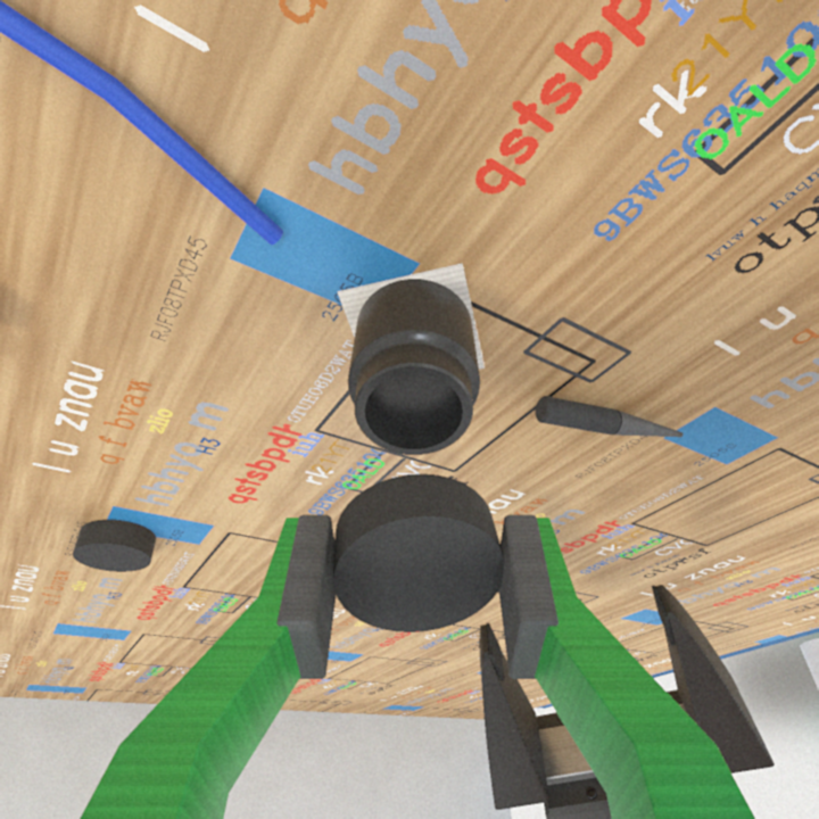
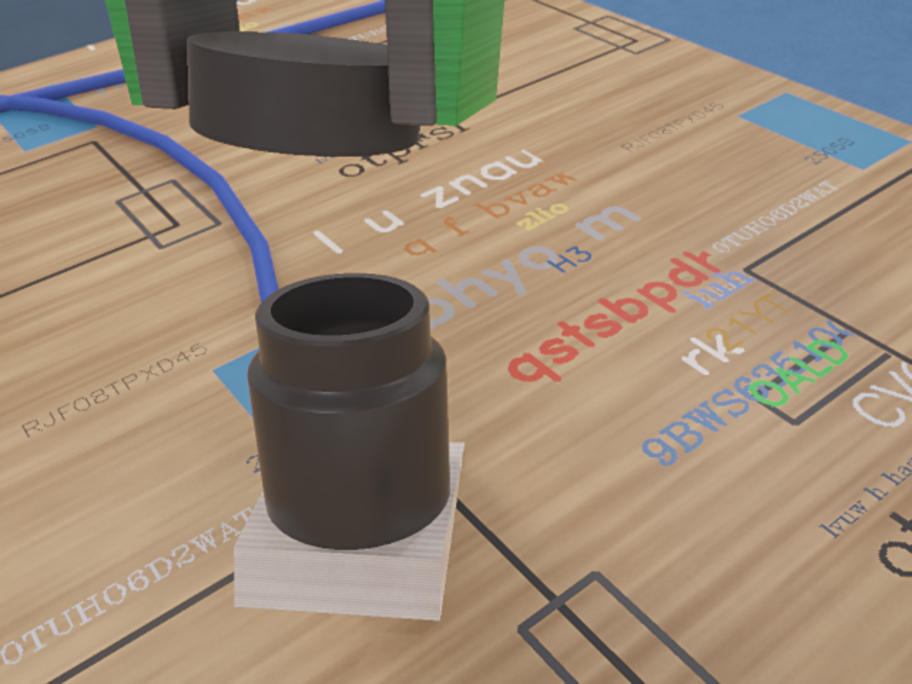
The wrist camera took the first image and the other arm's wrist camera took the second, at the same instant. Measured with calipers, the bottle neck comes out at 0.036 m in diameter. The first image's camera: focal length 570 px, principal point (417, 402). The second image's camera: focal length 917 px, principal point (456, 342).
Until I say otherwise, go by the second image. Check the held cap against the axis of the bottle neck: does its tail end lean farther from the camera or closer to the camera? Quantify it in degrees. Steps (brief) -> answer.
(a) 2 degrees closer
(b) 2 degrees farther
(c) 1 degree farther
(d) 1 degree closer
If it were straight, the held cap would be seen about 77° from end-on
It's seen about 79° from end-on
Its tail end leans 79 - 77 = 2° farther from the camera, so its leading end points closer to the camera
So: b
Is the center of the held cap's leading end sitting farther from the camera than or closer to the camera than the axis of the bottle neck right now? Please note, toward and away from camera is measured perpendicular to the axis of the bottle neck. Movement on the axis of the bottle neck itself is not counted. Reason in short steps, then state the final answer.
The second image: leading end at (306, 130), bottle neck at (342, 304)
The first image: leading end at (414, 533), bottle neck at (413, 413)
Let g be the gap along the axis, d the offset away from the second image's camera, and s the offset to the right in the second image
s ≈ -3.9 mm
In the second image it looks 31.8 mm out along the axis: 0.92 g + 0.4 d = 31.8
In the first image it looks 31.0 mm out along the axis: 0.64 g - 0.67 d - 0.39 s = 31.0
Solving: g = 37.9 mm, d = -7.8 mm
So: Closer
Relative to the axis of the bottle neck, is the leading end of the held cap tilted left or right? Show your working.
Leading end at (306, 130)
10 mm back along its center line: (308, 73)
If it were straight, that would be at (301, 74)
The difference has a component of 7.1 px right
At about 5.73 px/mm, that's 7.1 / 5.73 = 1.2 mm
Its tail end leans asin(1.2 / 10) = 7° that way, so its leading end points left
So: Left
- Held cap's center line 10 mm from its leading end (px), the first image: (418, 564)
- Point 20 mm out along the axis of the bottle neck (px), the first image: (413, 460)
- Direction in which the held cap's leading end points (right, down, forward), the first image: [-0.09, -0.55, 0.83]
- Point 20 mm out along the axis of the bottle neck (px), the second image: (334, 212)
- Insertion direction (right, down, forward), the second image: [0.02, 0.89, 0.45]
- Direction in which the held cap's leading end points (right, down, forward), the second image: [-0.10, 0.91, 0.40]
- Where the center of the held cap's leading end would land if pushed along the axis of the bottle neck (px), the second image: (324, 321)
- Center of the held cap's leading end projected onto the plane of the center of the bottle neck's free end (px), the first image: (415, 435)
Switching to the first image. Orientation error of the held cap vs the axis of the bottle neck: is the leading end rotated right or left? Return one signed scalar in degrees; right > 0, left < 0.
-5
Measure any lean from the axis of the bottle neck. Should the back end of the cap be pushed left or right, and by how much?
Left, 5°
